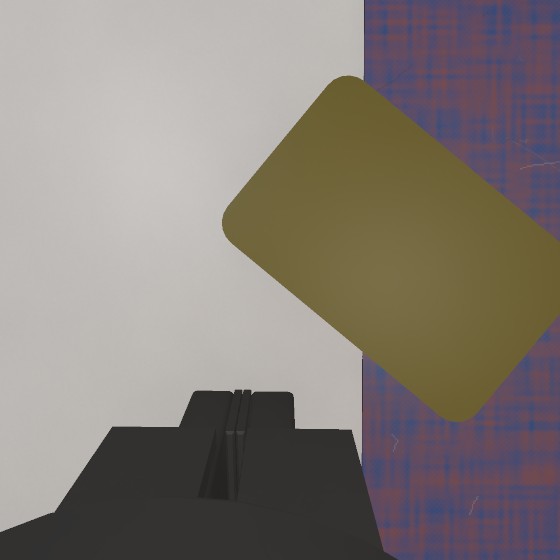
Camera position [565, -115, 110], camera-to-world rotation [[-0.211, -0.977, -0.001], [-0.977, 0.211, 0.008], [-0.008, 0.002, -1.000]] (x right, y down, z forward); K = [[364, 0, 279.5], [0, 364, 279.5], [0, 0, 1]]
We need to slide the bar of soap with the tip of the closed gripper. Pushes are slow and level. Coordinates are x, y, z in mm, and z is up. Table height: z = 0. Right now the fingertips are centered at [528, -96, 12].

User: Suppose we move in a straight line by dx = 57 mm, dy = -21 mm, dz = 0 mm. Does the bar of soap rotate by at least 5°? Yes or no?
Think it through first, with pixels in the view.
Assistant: The push goes from [244, 427] to [275, 204].
In the view, it goes mostly up.
The center of mass is at [388, 252].
The push's line passes left of the center of mass.
Pushing up, left of the center of mass, turns it clockwise.
Answer: Yes
